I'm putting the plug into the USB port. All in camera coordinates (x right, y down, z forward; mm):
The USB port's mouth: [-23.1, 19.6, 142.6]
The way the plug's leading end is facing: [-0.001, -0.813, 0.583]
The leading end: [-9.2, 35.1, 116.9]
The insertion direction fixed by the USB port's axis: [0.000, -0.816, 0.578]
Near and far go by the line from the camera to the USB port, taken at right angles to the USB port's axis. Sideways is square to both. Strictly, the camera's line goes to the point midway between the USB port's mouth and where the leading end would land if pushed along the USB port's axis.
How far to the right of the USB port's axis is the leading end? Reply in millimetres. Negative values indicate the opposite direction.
12.2
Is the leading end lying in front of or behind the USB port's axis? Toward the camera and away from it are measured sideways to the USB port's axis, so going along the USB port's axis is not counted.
In front
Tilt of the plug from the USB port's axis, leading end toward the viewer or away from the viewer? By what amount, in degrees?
0.3 degrees away
